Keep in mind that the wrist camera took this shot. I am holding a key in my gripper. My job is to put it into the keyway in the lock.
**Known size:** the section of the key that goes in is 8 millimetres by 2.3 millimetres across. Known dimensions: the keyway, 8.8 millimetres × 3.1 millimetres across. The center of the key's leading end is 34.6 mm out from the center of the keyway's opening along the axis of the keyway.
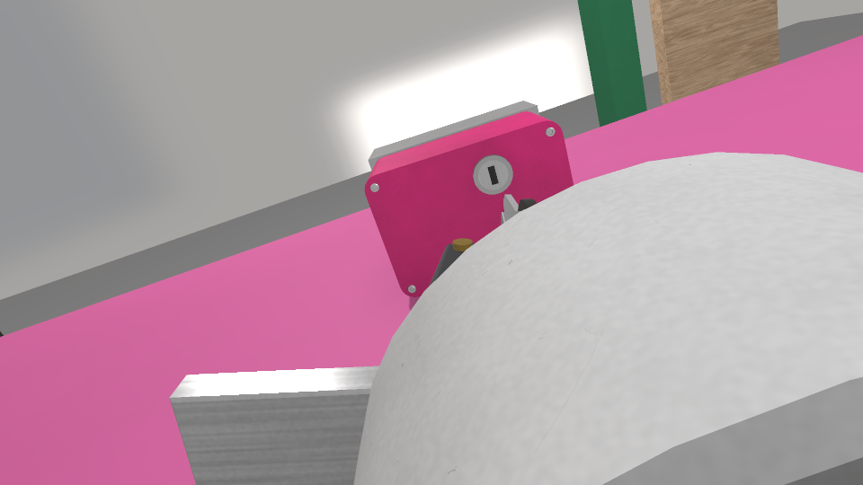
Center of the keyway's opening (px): (493, 175)
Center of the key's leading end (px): (506, 202)
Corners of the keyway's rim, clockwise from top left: (487, 167), (494, 165), (498, 183), (492, 185)
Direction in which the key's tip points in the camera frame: [-0.01, -0.36, 0.93]
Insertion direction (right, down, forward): [-0.01, -0.36, 0.93]
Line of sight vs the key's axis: 19°
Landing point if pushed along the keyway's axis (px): (493, 182)
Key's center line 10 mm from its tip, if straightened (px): (510, 209)
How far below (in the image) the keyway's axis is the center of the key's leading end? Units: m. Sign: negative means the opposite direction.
+0.0031
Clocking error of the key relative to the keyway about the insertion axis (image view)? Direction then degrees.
CW 15 deg
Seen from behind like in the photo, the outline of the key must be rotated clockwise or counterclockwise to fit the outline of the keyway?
counterclockwise
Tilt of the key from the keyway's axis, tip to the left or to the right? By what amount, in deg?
0°
